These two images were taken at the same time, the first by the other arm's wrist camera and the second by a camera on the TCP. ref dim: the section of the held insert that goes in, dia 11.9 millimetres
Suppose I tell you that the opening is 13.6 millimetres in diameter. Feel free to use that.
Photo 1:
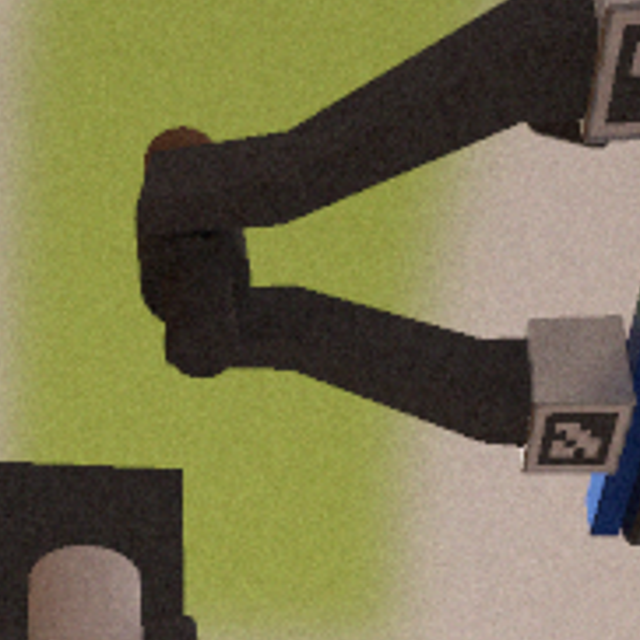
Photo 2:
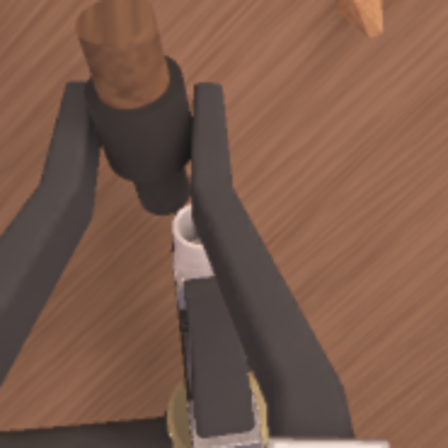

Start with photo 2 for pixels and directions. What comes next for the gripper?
Swing the held insert's tail end 5° right, pivoting on its tip. Shift the held insert 8.1 mm right and 20.6 mm to the far side. Then guide it straight in.
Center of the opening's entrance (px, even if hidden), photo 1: (84, 581)
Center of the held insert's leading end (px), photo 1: (204, 353)
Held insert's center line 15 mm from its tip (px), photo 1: (196, 290)
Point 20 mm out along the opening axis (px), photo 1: (84, 484)
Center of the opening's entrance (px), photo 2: (200, 224)
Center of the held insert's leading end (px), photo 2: (165, 195)
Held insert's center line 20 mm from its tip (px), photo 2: (148, 134)
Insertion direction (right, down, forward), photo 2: [0.05, 0.69, 0.72]
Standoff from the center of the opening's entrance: 40.6 mm
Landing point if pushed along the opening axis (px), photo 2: (179, 289)
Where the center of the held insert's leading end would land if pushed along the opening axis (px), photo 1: (223, 538)
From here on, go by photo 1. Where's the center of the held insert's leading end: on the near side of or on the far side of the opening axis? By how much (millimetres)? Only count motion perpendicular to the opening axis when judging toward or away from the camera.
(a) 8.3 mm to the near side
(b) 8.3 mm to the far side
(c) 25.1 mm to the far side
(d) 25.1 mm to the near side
a
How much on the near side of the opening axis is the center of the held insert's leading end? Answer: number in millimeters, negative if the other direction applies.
8.3
